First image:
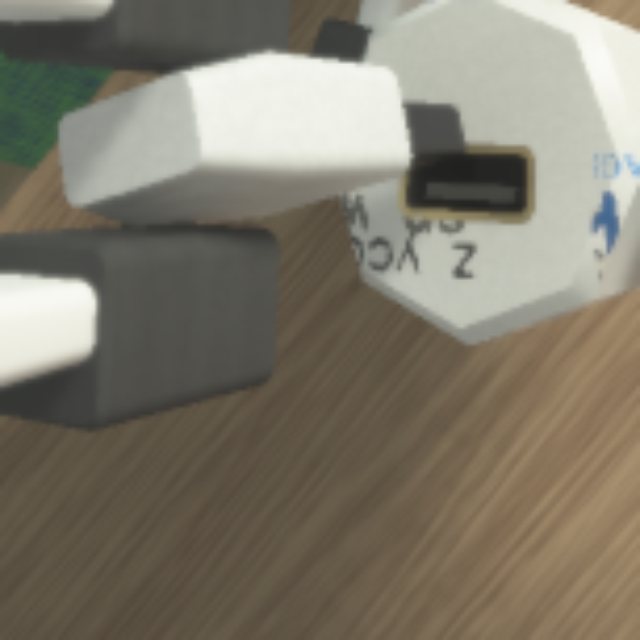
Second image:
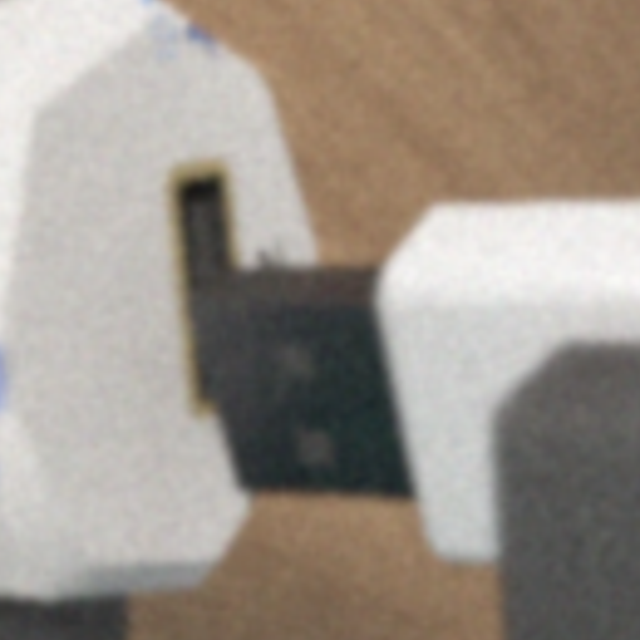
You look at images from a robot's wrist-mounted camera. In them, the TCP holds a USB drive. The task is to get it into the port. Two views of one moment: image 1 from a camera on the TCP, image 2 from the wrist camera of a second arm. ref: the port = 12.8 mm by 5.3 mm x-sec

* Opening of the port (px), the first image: (465,182)
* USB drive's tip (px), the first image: (409,145)
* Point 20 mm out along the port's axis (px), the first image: (318,187)
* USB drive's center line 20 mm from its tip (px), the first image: (249,143)
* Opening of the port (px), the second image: (210,287)
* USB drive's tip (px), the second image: (227,379)
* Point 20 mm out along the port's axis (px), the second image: (548,288)
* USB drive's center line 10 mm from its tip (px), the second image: (397,384)
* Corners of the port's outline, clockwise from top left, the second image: (172,180), (223,169), (245,382), (197,408)
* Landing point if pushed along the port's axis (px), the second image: (187,378)
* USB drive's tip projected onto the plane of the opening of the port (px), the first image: (425,145)
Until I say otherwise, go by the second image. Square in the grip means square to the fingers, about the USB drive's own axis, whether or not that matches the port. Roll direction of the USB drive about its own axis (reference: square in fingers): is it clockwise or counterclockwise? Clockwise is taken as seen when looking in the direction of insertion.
Counterclockwise
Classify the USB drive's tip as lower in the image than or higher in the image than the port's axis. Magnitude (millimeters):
5 mm lower
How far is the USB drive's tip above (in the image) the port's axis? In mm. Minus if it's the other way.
-5
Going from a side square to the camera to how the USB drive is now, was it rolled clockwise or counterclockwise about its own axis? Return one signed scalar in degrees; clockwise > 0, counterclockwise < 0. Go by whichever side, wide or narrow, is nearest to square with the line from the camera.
-32
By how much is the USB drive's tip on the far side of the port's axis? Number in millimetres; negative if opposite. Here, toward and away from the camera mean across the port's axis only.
-2
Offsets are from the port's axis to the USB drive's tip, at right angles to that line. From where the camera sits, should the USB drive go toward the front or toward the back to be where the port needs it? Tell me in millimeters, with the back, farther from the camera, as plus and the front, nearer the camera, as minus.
+2 mm
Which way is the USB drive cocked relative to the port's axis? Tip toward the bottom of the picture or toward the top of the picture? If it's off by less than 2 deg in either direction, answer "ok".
ok
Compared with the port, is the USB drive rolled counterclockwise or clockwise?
Counterclockwise
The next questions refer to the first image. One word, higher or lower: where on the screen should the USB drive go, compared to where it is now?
lower
